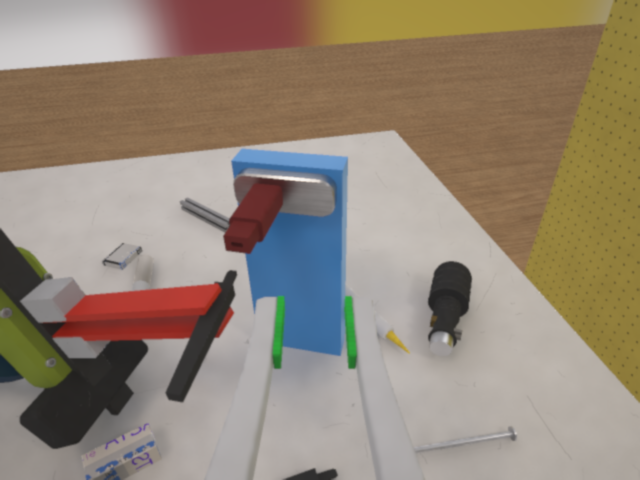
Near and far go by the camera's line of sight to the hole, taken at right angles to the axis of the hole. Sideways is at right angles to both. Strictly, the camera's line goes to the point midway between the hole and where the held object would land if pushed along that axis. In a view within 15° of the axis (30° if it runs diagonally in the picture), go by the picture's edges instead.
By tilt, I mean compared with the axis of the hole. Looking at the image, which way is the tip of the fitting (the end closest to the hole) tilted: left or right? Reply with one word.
left

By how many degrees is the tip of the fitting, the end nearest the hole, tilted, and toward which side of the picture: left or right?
4° to the left

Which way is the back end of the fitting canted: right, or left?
It's canted right.

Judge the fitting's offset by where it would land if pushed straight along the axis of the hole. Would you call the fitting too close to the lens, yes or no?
No

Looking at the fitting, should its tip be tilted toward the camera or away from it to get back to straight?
away

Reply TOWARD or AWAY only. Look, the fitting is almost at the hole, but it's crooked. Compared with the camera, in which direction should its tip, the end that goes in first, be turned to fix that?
AWAY
